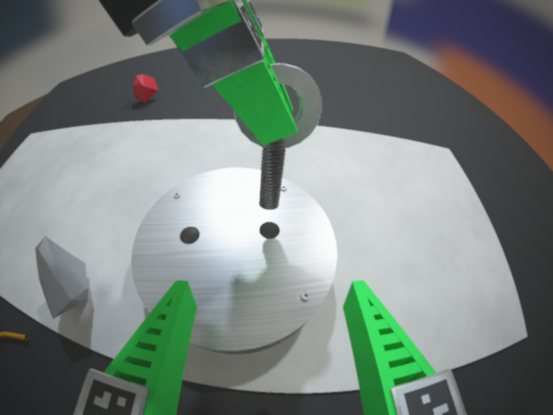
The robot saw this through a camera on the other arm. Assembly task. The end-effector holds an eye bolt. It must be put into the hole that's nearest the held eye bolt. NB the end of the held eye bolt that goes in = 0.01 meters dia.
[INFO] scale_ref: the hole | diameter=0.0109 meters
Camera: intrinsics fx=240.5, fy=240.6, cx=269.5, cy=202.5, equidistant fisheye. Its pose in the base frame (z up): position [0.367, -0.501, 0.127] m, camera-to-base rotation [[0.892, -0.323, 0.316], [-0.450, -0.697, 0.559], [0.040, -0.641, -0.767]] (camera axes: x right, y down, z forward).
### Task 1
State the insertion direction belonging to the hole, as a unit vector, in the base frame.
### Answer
[0.00, 0.00, -1.00]

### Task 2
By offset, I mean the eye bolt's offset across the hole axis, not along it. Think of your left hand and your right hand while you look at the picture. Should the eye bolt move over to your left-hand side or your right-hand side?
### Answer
It should move over to the right-hand side.

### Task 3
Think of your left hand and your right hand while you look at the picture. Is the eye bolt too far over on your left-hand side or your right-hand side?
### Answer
It's too far over on the left-hand side.

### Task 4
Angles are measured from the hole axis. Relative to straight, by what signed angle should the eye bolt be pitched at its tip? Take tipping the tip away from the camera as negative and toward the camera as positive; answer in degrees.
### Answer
-16°

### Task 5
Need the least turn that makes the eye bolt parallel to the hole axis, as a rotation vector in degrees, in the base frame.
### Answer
[13, -9, 0]

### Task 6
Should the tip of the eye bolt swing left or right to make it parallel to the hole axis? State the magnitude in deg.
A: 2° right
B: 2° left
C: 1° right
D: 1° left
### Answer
A

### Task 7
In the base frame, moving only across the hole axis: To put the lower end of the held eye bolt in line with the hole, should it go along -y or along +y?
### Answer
-y

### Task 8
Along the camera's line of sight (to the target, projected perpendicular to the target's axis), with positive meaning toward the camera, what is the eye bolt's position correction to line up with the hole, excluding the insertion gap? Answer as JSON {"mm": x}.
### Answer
{"mm": 3}

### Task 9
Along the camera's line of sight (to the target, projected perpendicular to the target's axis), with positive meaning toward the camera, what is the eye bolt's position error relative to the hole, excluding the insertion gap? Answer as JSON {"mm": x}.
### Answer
{"mm": -3}

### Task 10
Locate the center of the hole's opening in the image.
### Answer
(269, 230)

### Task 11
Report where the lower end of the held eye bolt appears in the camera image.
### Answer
(268, 204)

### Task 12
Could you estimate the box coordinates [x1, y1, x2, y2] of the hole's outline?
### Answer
[258, 221, 280, 239]

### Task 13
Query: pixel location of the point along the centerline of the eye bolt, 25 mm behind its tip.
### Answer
(273, 154)

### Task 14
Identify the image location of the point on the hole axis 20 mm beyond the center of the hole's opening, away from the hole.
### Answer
(271, 204)

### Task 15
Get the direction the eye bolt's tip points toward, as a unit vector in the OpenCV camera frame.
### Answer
[-0.08, 0.83, 0.55]

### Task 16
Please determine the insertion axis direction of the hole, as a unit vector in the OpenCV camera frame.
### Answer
[-0.04, 0.64, 0.77]

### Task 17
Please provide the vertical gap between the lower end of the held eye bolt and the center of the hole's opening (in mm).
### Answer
16 mm

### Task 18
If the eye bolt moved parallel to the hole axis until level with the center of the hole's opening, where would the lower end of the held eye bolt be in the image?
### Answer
(267, 224)
